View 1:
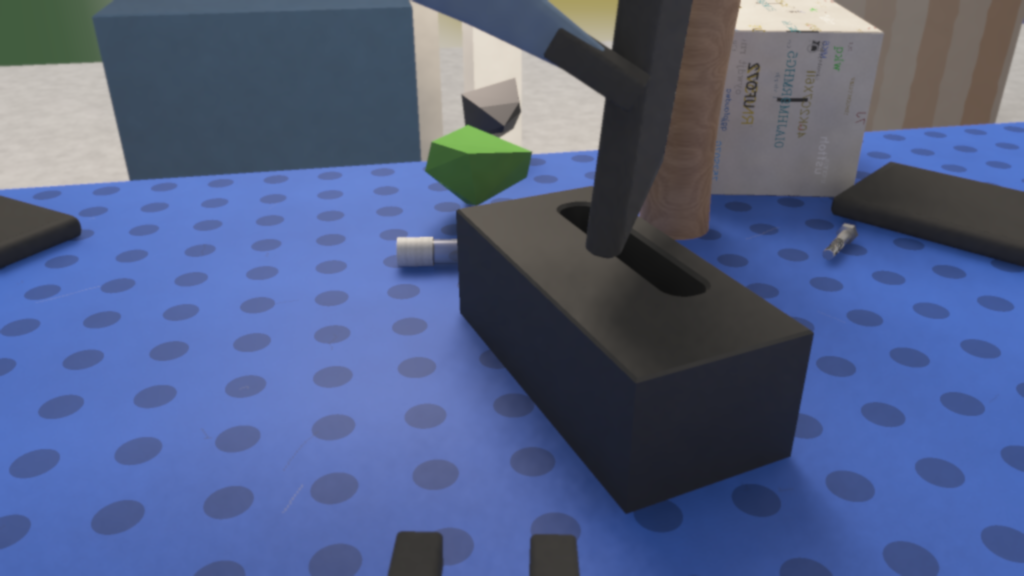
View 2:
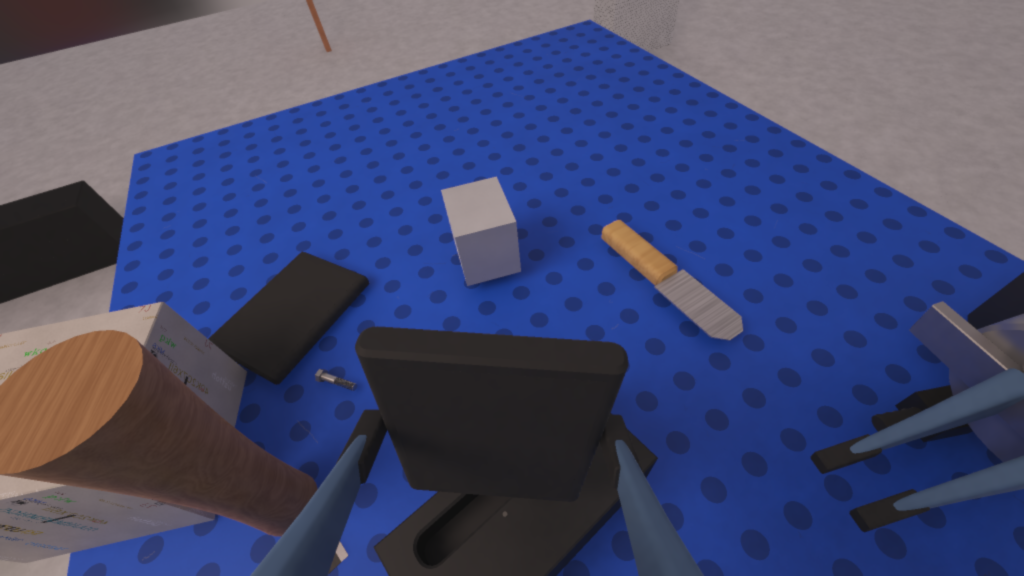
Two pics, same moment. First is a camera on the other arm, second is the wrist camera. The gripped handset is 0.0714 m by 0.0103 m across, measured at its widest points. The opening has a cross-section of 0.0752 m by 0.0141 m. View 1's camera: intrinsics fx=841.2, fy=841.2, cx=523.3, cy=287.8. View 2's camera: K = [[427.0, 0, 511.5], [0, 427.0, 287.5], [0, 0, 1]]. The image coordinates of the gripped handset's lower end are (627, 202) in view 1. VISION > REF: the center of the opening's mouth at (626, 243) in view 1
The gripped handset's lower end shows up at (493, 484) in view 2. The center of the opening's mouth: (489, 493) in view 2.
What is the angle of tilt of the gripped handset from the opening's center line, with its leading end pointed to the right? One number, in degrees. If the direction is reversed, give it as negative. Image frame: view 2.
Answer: -5.9

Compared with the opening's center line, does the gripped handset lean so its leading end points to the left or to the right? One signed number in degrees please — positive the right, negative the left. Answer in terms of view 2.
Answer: -5.9

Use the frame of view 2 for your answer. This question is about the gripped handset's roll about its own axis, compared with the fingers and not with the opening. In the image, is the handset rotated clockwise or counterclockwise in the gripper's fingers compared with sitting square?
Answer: clockwise

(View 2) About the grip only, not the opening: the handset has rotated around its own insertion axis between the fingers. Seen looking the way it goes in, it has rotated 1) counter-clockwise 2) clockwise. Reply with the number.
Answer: 2

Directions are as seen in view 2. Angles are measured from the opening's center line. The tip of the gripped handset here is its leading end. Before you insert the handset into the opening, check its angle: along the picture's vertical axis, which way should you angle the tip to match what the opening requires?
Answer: Up

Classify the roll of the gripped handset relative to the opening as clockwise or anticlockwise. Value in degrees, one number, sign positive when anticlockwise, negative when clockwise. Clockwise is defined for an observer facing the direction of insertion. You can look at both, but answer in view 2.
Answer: -43.6

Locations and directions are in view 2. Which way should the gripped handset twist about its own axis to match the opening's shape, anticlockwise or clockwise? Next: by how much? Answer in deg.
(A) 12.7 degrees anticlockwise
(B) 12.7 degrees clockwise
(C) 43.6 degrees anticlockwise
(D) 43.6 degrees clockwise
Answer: C
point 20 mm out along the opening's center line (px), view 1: (630, 185)
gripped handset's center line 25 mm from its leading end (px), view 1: (639, 127)
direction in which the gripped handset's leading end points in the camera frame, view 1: [-0.07, 0.82, 0.57]
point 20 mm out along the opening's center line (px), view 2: (483, 481)
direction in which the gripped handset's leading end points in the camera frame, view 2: [-0.02, 0.70, 0.71]
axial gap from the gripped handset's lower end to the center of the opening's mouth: 15.7 mm
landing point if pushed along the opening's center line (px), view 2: (497, 493)
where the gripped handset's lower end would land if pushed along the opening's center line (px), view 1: (624, 248)
